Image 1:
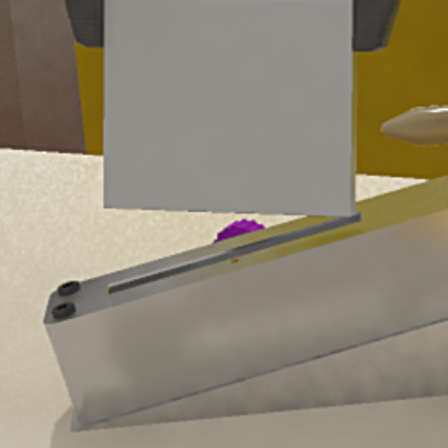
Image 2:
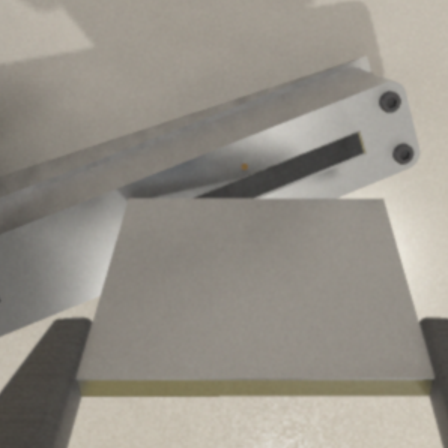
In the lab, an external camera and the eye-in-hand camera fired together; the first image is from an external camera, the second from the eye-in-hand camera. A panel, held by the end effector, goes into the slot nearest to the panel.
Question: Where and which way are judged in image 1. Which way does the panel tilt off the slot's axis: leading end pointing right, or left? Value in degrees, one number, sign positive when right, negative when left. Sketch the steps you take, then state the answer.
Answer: Leading end at (228, 211)
50 mm back along its center line: (230, 17)
If it were straight, that would be at (171, 29)
The difference has a component of 60.6 px right
At about 3.98 px/mm, that's 60.6 / 3.98 = 15.2 mm
Its tail end leans asin(15.2 / 50) = 18° that way, so its leading end points left
So: -18
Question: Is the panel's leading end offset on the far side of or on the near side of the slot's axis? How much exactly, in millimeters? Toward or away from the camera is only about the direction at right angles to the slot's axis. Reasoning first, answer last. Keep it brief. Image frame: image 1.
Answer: Image 1: leading end at (228, 211), slot at (234, 252)
Image 2: leading end at (256, 206), slot at (252, 187)
Let g be the gap along the axis, d the offset away from image 1's camera, and s the offset to the right in image 1
s ≈ 1.7 mm
In image 1 it looks 10.5 mm out along the axis: 0.95 g + 0.31 d = 10.5
In image 2 it looks 4.8 mm out along the axis: 0.39 g + 0.92 d - 0.11 s = 4.8
Solving: g = 10.8 mm, d = 0.9 mm
So: Far side, 0.9 mm
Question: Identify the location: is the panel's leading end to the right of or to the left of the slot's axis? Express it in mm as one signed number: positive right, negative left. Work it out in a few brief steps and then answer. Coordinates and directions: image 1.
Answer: Leading end at (228, 211), slot at (234, 252)
Gap along the axis ≈ 10.8 mm
Pushed straight in, it lands at (240, 250)
Its miss has a component of 6.4 px right
Scale that way ≈ 3.89 px/mm
Offset = 6.4 / 3.89 = 1.6 mm
So: 1.6
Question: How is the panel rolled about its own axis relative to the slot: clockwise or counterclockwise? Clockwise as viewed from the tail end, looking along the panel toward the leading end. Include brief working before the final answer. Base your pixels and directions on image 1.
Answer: Across its leading end, its midline runs from (107, 207) to (352, 216)
Matched to the slot, that would run from (98, 211) to (356, 212)
So it's rolled about 17° clockwise
So: Clockwise
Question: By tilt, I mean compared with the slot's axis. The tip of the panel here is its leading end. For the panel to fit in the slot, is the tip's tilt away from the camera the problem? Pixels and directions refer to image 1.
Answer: No
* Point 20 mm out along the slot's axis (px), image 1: (212, 182)
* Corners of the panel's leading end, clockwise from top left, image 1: (103, 208), (111, 206), (355, 215), (350, 217)
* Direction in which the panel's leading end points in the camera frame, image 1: [-0.02, 1.00, 0.05]
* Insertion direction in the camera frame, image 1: [0.25, 0.93, 0.28]
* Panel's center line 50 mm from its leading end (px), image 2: (256, 364)
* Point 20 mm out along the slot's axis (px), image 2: (269, 213)
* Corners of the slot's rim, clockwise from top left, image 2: (133, 223), (358, 132), (364, 154), (143, 244)
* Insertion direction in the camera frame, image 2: [-0.23, -0.31, 0.92]
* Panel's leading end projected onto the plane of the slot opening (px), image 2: (248, 192)
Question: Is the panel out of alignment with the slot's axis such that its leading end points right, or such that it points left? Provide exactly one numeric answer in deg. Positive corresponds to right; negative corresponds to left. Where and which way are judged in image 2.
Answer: 12
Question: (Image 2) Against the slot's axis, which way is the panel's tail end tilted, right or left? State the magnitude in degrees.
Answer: Left, 12 deg
